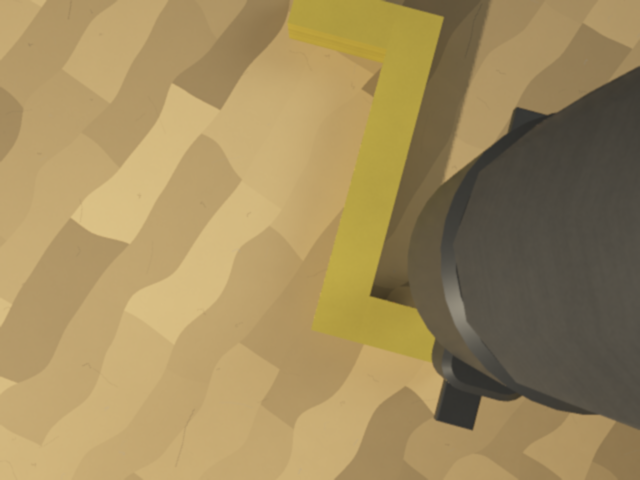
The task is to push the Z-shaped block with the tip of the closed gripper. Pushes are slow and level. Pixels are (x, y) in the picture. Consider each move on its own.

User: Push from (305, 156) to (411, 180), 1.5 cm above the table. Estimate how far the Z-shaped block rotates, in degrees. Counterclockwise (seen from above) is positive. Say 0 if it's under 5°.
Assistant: 0

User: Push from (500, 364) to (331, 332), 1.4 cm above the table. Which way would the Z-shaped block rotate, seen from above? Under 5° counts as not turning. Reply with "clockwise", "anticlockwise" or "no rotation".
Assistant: clockwise

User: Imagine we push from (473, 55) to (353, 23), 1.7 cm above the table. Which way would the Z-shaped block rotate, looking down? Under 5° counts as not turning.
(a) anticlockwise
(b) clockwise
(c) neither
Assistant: a

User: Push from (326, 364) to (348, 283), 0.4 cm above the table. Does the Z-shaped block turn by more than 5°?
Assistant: No

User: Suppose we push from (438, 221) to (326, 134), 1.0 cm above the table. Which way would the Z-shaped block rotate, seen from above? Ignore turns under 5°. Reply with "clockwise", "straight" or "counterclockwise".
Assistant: straight

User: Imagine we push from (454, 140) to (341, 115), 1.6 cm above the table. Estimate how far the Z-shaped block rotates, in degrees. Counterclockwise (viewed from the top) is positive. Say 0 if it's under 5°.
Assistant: 21

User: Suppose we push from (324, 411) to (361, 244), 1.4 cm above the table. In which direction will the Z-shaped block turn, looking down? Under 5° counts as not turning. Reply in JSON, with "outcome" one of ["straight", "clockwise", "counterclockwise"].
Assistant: {"outcome": "straight"}
